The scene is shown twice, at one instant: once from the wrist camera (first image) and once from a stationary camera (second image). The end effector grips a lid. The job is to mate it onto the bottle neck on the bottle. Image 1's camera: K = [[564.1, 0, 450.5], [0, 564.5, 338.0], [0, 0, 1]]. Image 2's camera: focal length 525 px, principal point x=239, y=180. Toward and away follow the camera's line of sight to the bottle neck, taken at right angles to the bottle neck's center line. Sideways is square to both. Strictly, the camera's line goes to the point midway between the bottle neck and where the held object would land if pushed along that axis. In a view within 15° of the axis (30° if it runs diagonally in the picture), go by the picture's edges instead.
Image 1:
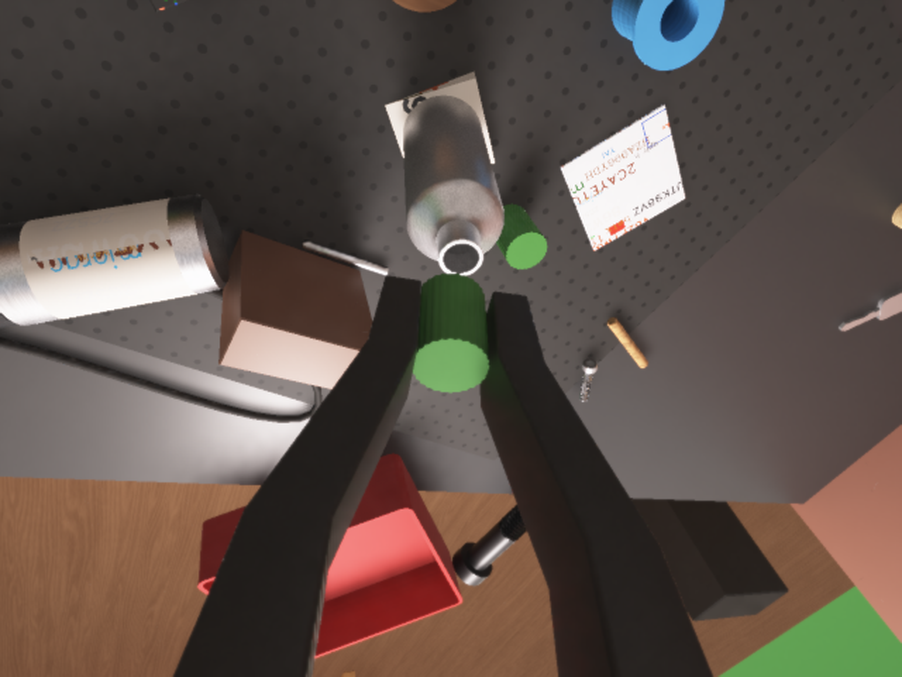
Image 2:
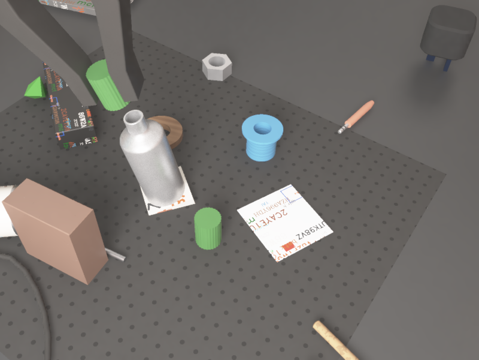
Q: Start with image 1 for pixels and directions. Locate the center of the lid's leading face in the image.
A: x=450, y=300

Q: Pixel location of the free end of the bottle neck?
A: x=461, y=258

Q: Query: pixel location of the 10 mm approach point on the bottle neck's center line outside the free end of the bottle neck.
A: x=464, y=279

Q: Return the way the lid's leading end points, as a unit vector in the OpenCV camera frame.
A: [0.00, -0.69, 0.72]

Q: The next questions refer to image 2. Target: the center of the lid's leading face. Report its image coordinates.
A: x=117, y=100

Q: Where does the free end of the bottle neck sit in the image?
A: x=133, y=116

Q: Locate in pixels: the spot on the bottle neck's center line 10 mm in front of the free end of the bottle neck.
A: x=128, y=106

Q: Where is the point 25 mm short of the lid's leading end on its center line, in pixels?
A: x=101, y=70

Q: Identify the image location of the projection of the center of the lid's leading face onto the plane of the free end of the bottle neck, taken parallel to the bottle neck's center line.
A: x=126, y=119

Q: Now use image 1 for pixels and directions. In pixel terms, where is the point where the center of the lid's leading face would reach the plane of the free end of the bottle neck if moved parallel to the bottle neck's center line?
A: x=446, y=262

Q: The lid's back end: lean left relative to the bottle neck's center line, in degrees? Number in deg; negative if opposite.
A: 4

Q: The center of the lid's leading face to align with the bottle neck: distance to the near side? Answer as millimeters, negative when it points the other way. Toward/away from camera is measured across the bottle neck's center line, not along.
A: 0.6

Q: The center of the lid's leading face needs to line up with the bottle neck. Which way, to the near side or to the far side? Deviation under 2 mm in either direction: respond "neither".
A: neither
